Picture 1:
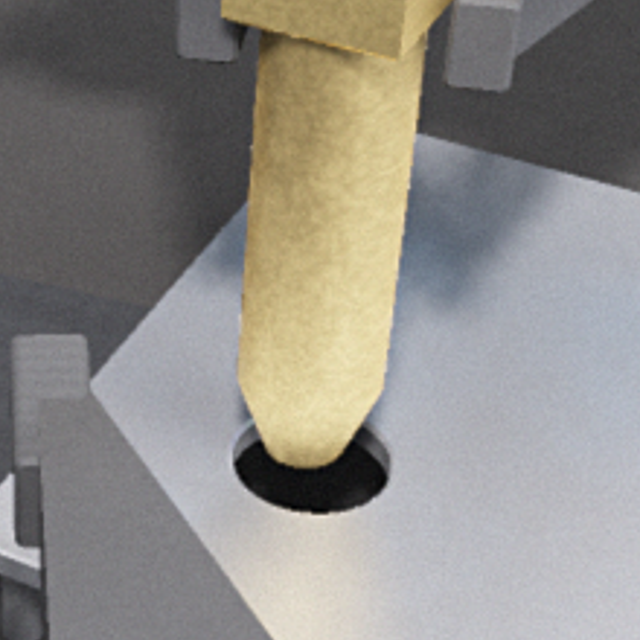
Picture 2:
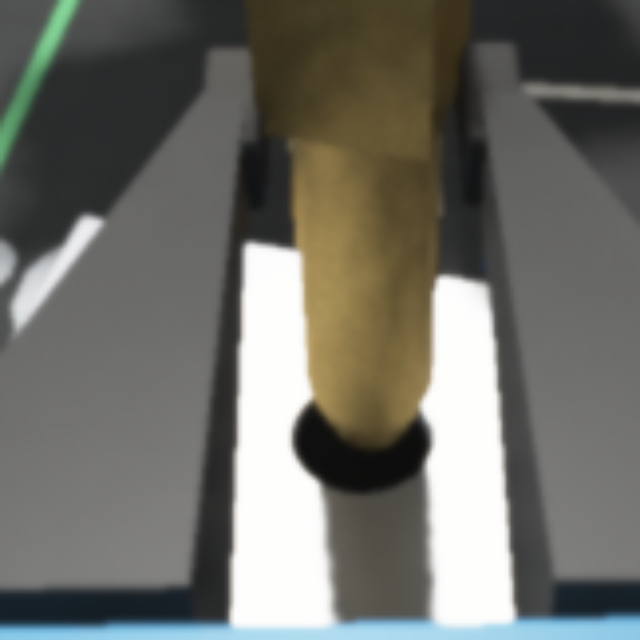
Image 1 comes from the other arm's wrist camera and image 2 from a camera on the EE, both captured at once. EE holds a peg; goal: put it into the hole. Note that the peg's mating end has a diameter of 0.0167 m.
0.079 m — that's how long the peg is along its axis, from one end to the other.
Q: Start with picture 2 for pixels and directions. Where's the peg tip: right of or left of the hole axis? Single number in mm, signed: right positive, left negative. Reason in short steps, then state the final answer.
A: Lower end at (370, 421), hole at (362, 434)
Gap along the axis ≈ 2.3 mm
Pushed straight in, it lands at (371, 432)
Its miss has a component of 8.8 px right
Scale that way ≈ 7.49 px/mm
Offset = 8.8 / 7.49 = 1.2 mm
Final answer: +1.2

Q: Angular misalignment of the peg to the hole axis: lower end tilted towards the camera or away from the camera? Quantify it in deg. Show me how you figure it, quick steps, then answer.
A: Lower end at (370, 421)
50 mm back along its center line: (366, 141)
If it were straight, that would be at (362, 131)
The difference has a component of 9.2 px towards the camera
At about 5.66 px/mm, that's 9.2 / 5.66 = 1.6 mm
Its top leans asin(1.6 / 50) = 2° that way, so its lower end points away from the camera
Final answer: Away, 2°
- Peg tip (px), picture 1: (303, 443)
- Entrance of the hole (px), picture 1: (312, 457)
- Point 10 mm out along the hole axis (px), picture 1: (318, 392)
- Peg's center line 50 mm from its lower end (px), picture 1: (340, 63)
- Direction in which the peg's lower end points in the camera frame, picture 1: [0.02, 0.77, 0.63]
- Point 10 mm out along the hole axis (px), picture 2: (360, 385)
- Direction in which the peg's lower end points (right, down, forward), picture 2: [0.02, 0.75, 0.67]
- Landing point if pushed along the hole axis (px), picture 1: (301, 458)
